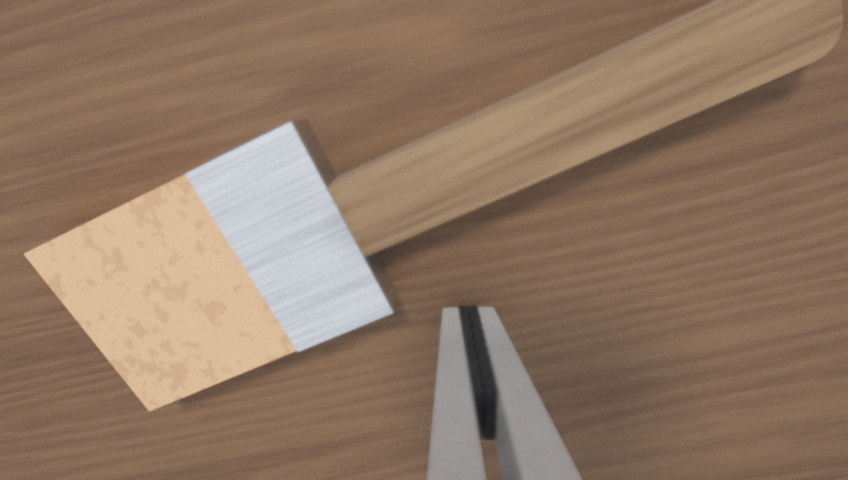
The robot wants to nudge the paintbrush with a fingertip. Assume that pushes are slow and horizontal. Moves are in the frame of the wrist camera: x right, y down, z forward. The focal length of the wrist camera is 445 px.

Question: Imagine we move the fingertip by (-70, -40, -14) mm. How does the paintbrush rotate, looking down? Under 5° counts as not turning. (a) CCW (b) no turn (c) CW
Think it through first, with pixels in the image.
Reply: The push goes from (467, 324) to (172, 163).
In the image, it goes mostly left.
The center of mass is at (347, 217).
The push's line passes below the center of mass.
Pushing left, below the center of mass, turns it clockwise.
Answer: c
